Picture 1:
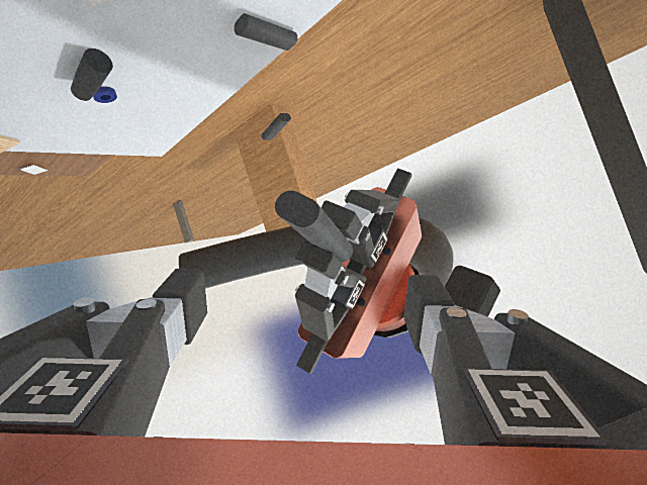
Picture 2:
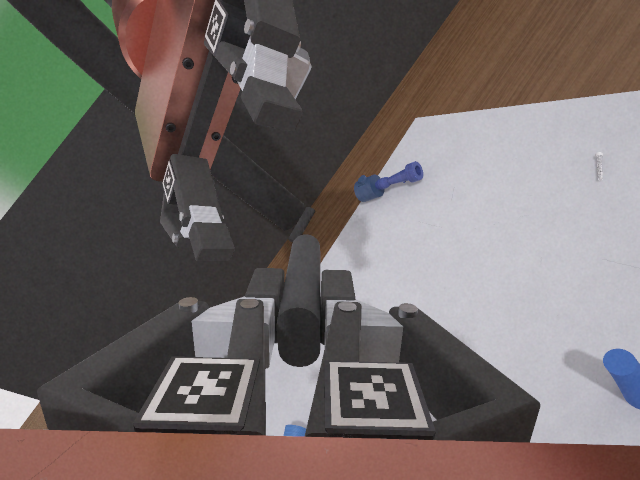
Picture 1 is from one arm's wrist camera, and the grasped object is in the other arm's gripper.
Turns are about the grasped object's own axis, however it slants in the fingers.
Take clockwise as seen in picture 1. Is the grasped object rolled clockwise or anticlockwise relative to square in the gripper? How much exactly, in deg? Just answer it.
Clockwise, 3.0°

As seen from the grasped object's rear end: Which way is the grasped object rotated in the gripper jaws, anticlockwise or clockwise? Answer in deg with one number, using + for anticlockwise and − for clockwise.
3.0
